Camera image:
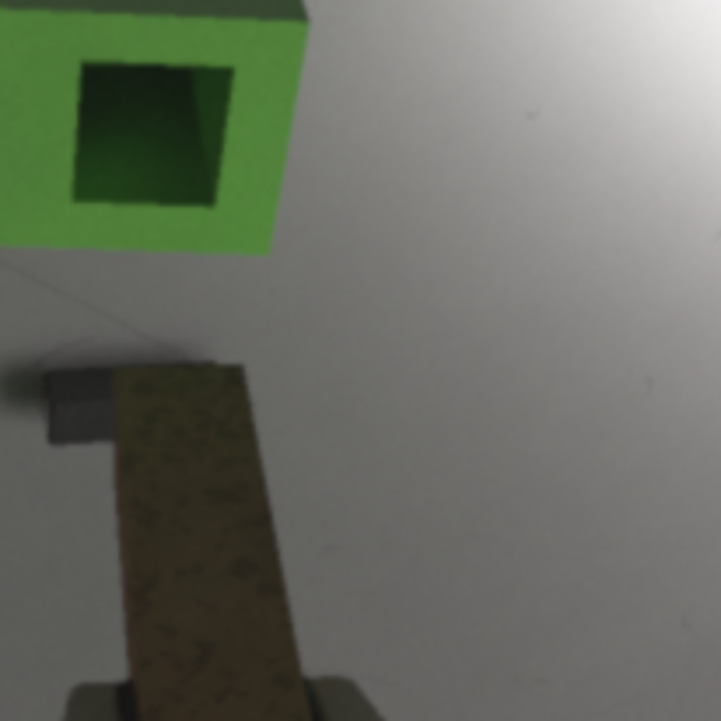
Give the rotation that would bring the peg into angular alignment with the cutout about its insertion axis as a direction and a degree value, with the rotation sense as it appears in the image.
clockwise 4 deg

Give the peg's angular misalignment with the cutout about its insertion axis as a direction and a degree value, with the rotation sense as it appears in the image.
anticlockwise 4 deg

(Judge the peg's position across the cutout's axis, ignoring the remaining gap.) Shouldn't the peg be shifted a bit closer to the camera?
Yes
